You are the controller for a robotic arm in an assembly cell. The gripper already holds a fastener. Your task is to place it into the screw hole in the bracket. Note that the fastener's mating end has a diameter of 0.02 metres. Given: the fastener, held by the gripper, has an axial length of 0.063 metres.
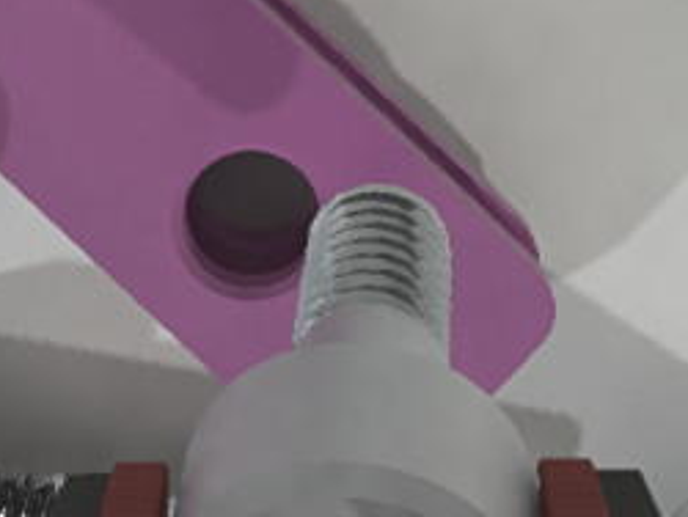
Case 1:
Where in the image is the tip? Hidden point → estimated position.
(379, 243)

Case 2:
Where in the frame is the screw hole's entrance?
(250, 222)

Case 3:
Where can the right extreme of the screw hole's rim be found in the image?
(320, 226)

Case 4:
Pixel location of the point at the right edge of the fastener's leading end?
(444, 249)

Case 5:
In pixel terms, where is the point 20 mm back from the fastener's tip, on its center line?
(372, 341)

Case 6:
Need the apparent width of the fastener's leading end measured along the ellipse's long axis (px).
130

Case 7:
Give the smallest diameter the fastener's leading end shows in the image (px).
114

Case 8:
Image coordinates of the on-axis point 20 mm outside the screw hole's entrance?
(241, 282)

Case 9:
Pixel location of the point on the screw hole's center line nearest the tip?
(240, 282)

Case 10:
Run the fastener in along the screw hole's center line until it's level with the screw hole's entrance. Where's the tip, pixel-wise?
(376, 187)

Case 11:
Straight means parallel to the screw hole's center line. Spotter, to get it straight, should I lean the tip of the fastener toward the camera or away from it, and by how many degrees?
Away from the camera, 11°

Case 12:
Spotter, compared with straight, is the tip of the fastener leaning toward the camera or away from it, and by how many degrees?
Toward the camera, 11°

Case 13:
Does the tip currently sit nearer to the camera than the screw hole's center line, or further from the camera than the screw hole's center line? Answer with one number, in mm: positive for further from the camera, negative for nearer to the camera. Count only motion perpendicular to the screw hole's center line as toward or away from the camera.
-6.6

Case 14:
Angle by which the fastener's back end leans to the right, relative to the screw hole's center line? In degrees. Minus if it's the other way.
-4

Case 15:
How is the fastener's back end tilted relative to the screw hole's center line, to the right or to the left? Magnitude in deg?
4° left
